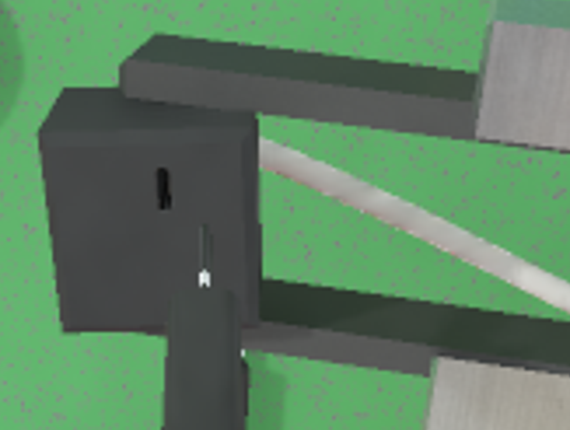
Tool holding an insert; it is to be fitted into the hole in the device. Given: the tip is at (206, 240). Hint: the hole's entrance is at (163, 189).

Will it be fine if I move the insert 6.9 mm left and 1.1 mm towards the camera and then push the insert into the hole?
No. Tilt the insert's rear end 5 degrees left and 15 degrees towards the camera, pivoting on its tip. Then make that move, and push it straight in.

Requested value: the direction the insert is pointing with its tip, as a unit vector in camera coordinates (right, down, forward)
[-0.02, -0.74, 0.68]

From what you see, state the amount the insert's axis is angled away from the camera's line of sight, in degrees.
36 degrees

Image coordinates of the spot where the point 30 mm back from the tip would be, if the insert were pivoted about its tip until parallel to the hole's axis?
(191, 337)

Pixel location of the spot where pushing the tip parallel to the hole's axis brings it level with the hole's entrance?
(211, 208)
